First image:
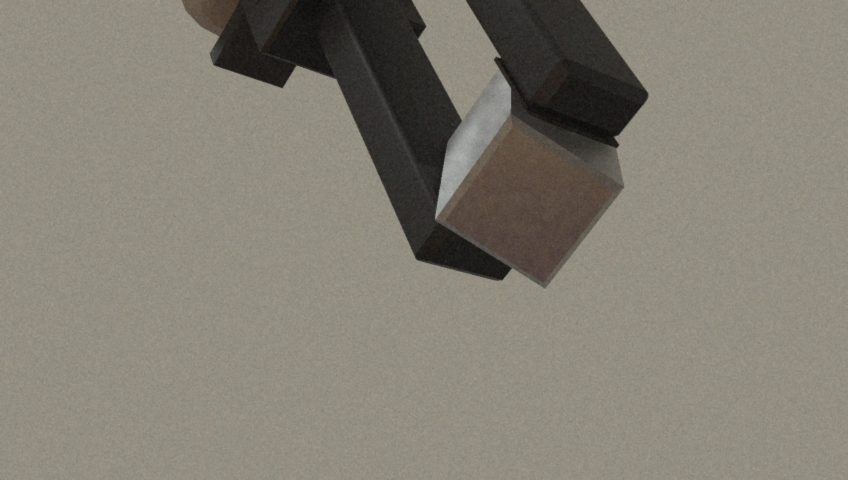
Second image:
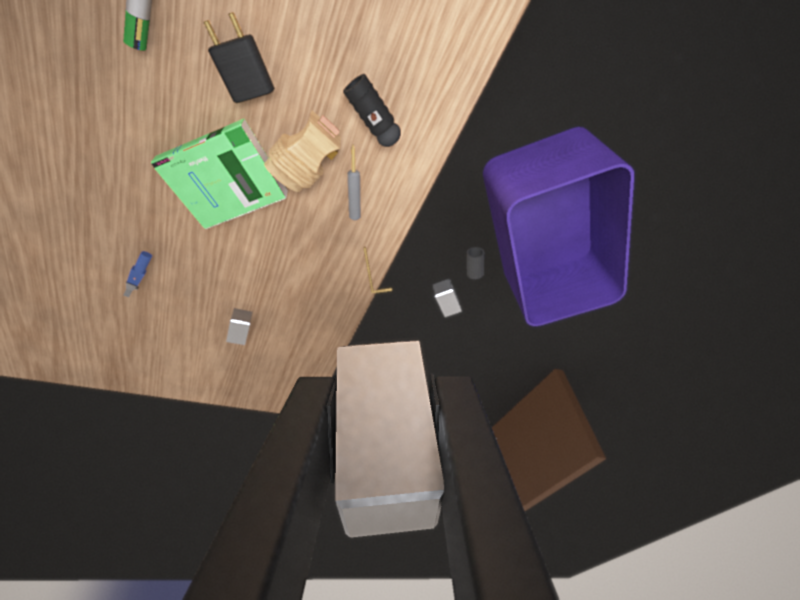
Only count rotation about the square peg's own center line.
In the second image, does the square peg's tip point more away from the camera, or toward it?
Away
